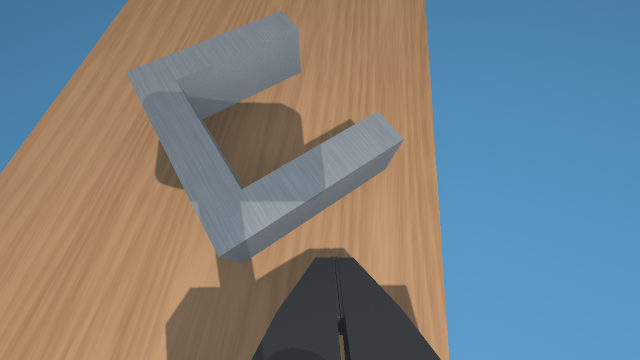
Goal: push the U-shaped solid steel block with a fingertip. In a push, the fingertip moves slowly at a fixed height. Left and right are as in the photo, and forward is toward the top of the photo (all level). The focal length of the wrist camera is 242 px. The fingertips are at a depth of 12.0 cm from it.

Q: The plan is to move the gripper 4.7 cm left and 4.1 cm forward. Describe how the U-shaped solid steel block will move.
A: It slides, and turns clockwise by about 15° (seen from above).

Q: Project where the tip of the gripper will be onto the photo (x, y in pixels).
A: (248, 186)

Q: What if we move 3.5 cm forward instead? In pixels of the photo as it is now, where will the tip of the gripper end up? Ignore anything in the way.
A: (332, 198)
